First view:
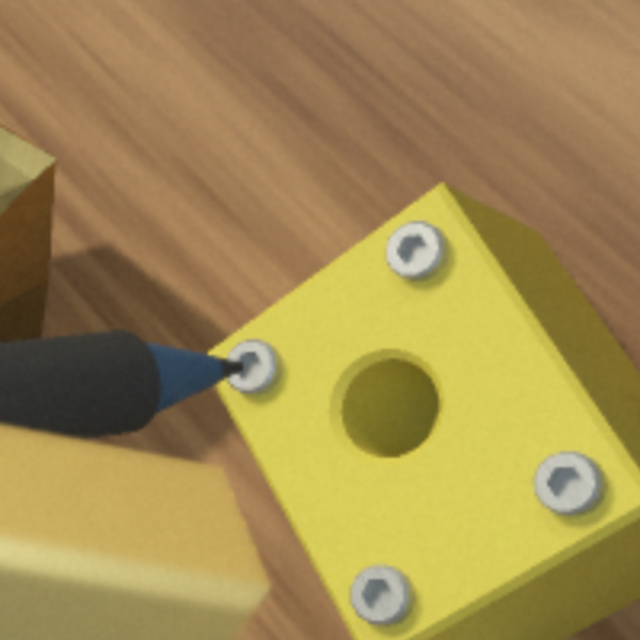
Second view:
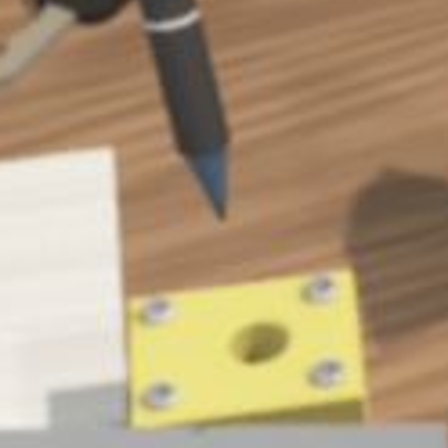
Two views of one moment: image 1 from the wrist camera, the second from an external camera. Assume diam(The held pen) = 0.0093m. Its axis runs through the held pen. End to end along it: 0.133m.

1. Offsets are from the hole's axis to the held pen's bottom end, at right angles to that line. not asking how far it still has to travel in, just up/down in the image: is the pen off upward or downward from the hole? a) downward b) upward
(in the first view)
a
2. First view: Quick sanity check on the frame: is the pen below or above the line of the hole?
Below
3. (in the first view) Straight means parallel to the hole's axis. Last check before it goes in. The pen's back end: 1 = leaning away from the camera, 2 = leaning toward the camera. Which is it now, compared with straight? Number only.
1
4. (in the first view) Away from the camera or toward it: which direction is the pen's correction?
Away from the camera.
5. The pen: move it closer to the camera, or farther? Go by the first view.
Farther
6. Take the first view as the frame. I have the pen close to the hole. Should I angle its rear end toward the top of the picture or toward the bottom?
Top
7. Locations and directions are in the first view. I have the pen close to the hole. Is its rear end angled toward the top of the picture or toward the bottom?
Bottom
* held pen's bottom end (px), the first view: [239, 366]
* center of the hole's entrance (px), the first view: [385, 406]
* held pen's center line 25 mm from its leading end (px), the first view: [29, 393]
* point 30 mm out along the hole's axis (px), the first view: [227, 352]
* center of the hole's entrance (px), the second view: [257, 340]
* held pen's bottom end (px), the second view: [223, 220]
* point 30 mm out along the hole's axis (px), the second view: [237, 218]
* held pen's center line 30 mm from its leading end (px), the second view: [183, 63]
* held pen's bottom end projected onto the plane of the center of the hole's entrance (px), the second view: [244, 344]
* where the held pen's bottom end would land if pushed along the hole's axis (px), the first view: [401, 421]
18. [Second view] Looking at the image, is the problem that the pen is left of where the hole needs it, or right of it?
It's left of it.
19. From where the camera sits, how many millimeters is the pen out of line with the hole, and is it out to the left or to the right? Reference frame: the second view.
2 mm, to the left
